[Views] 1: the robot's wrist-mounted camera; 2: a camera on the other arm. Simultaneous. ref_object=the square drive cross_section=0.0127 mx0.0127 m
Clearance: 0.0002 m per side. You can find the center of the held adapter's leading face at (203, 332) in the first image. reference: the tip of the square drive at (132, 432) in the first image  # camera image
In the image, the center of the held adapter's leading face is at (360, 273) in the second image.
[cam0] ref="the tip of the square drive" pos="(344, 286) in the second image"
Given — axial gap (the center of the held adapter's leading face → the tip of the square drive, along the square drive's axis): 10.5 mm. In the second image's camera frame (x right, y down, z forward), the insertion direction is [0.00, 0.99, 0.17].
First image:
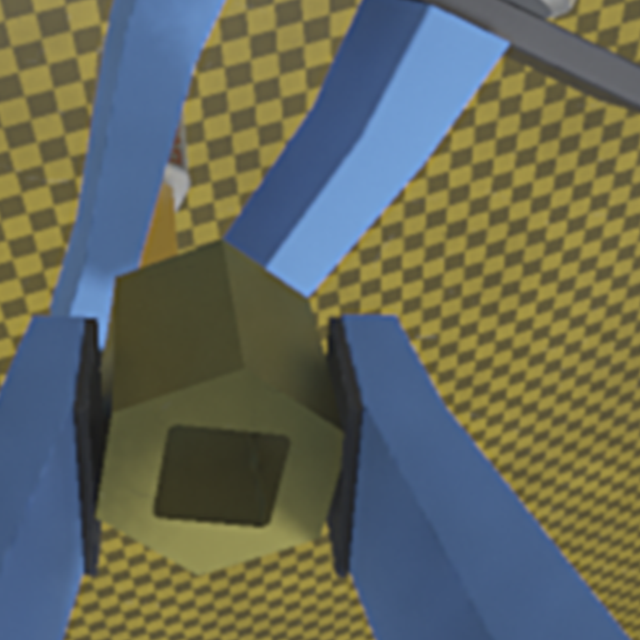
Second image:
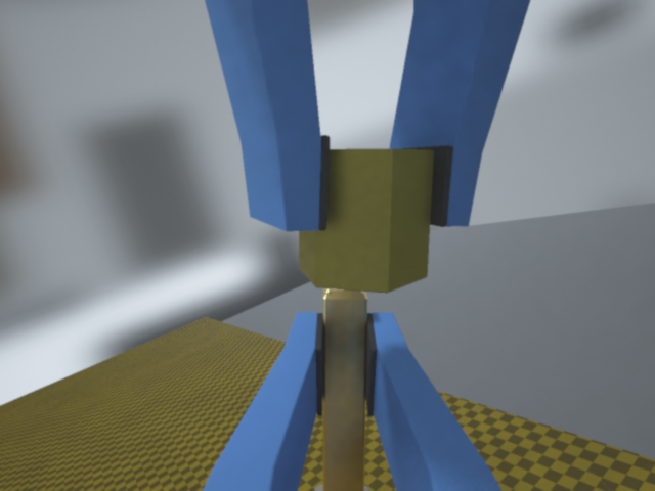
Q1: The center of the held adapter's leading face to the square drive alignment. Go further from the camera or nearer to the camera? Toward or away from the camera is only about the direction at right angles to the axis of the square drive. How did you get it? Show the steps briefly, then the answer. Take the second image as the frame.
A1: The second image: leading end at (360, 273), square drive at (344, 286)
The first image: leading end at (203, 332), square drive at (132, 432)
Let g be the gap along the axis, d the offset away from the second image's camera, and s the offset to the right in the second image
s ≈ 4.1 mm
In the second image it looks 2.8 mm out along the axis: 0.96 g + 0.26 d = 2.8
In the first image it looks -12.7 mm out along the axis: 0.67 g + 0.66 d - 0.34 s = -12.7
Solving: g = 10.4 mm, d = -27.7 mm
=> Further

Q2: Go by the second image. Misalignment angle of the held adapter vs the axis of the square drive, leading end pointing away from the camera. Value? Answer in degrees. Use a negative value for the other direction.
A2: 2

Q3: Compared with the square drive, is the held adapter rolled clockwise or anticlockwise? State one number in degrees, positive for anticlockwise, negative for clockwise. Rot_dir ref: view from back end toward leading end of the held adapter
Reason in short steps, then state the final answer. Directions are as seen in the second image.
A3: Across its leading end, its midline runs from (306, 278) to (411, 269)
Matched to the square drive, that would run from (305, 273) to (417, 274)
So it's rolled about 17° anticlockwise
=> 17
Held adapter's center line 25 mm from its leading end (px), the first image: (219, 466)
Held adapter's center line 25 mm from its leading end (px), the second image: (362, 159)
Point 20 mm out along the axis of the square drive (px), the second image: (345, 218)
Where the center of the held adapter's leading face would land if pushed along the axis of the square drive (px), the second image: (360, 318)
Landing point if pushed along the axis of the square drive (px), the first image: (199, 287)

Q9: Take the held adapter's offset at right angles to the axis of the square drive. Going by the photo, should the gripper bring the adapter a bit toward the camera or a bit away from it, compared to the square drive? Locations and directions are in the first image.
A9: A bit away from the camera, 26.0 mm.

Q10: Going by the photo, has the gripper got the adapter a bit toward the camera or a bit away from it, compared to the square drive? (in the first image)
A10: A bit toward the camera, 26.0 mm.
